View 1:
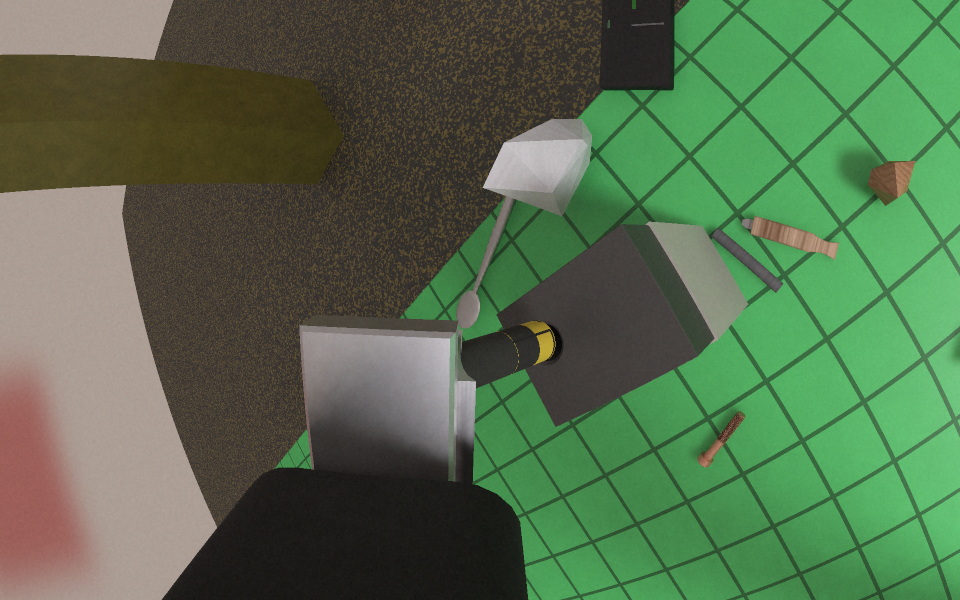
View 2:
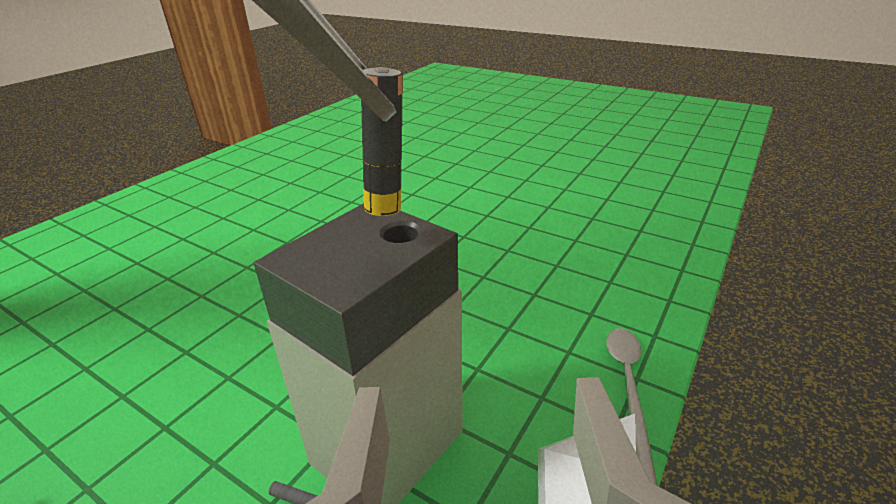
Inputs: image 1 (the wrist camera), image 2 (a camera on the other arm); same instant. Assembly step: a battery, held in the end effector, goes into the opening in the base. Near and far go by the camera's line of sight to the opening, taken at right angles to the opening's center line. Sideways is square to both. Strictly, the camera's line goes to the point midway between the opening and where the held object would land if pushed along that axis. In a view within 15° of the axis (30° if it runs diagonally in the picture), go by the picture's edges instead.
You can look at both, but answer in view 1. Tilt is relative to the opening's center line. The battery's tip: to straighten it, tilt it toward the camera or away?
Away, by 6°.
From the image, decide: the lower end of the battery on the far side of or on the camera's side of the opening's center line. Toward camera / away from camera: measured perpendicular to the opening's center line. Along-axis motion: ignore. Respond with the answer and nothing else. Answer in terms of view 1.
camera's side
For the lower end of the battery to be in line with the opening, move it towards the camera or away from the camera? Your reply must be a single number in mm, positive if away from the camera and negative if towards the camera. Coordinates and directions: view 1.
10.9
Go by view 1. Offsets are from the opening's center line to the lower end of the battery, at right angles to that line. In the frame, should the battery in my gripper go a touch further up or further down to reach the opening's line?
down
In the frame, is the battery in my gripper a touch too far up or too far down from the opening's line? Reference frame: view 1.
up
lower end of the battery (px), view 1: (539,340)
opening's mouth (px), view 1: (543,343)
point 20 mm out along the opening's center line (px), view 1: (520,351)
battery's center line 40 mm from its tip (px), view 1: (474,363)
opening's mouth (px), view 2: (400,231)
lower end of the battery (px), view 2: (382,208)
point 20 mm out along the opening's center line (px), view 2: (397,198)
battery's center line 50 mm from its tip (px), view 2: (381,106)
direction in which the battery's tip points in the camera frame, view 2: [-0.06, 0.86, 0.51]
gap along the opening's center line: 18.9 mm
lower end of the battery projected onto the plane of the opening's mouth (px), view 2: (385,240)
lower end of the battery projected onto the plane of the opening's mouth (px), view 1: (559,332)
